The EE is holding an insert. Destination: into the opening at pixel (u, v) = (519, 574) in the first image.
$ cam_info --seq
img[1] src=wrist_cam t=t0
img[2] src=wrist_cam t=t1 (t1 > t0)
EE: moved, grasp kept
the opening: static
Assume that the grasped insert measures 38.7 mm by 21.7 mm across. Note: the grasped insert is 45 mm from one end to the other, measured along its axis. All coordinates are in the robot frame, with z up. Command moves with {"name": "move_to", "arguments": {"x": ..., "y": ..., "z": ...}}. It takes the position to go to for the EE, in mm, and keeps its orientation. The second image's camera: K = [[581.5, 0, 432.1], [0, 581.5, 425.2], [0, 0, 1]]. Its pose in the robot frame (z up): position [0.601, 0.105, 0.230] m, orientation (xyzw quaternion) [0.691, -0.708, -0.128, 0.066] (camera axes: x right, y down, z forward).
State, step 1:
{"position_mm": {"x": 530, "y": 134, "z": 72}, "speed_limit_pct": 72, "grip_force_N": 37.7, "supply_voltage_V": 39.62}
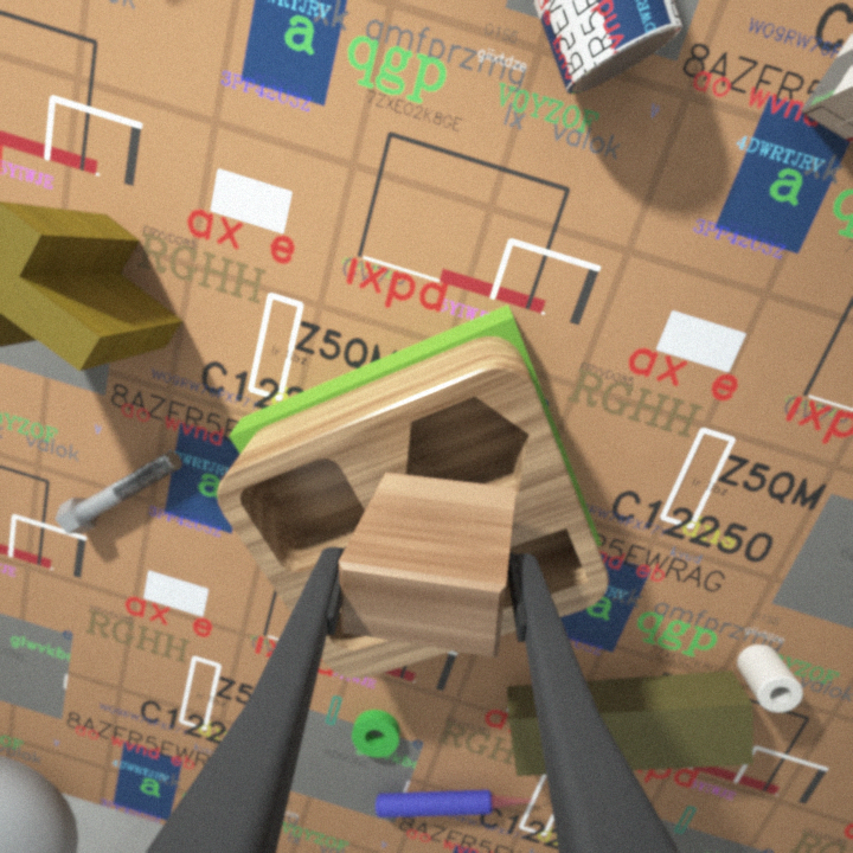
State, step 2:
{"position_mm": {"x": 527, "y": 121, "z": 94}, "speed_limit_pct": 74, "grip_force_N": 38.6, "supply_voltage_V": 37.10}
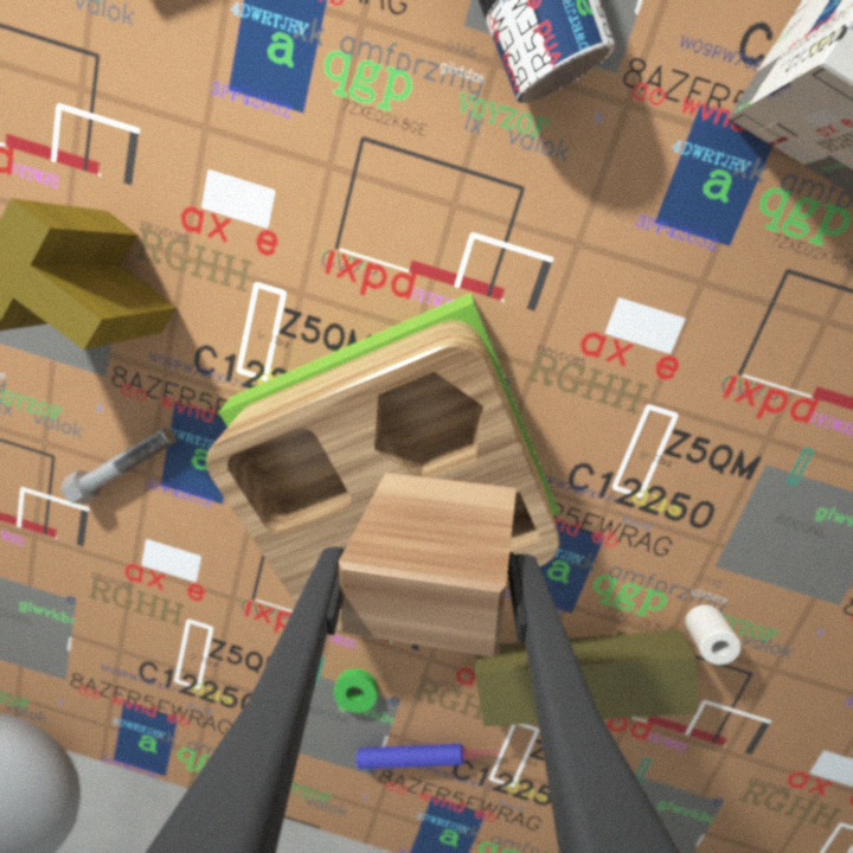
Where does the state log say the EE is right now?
{"x": 527, "y": 121, "z": 94}
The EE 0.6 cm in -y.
{"name": "move_to", "arguments": {"x": 527, "y": 115, "z": 94}}
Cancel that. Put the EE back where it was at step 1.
{"name": "move_to", "arguments": {"x": 530, "y": 134, "z": 72}}
